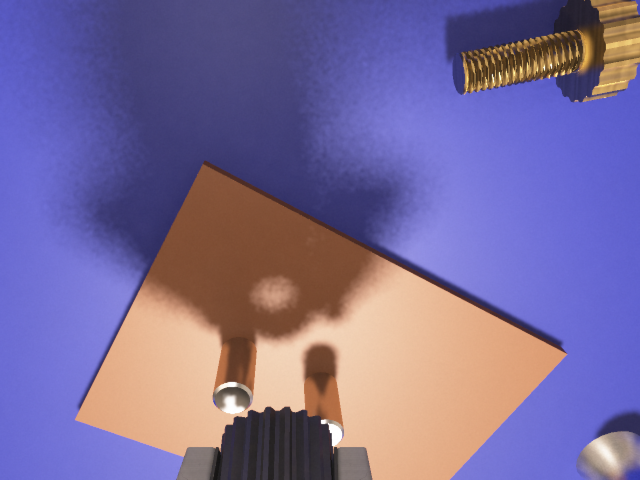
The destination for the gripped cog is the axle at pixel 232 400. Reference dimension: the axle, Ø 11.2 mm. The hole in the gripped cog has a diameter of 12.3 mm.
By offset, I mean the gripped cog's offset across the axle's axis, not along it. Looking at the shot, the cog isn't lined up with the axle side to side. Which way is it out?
Right
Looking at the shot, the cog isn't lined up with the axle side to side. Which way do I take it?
Left
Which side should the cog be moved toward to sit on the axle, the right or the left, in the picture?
left
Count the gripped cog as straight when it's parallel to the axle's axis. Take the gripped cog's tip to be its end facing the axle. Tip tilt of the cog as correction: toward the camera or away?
As correction, the tip should be tilted 14.5° away from the camera.
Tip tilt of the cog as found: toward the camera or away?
As found, the tip is tilted 14.5° toward the camera.
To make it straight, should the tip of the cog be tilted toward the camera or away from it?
The tip should be tilted 14.5° away from the camera.
